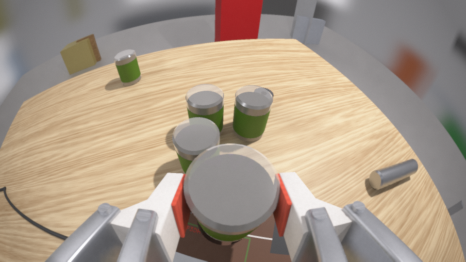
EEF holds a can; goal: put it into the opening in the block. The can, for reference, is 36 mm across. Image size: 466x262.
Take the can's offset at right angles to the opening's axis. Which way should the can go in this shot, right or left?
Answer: It should go left.

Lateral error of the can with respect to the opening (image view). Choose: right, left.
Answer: Right
